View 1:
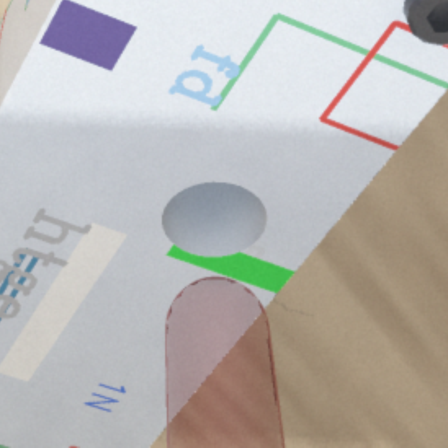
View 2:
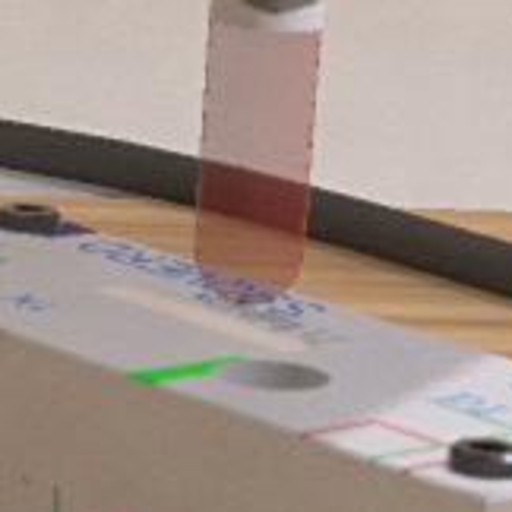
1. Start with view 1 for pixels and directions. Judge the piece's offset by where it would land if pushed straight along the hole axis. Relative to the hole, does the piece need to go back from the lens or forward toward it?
Forward toward the lens, 2.7 mm.
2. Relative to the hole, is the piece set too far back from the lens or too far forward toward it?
Too far back from the lens, 2.7 mm.
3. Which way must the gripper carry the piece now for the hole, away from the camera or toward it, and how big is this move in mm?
Toward the camera, 2.7 mm.
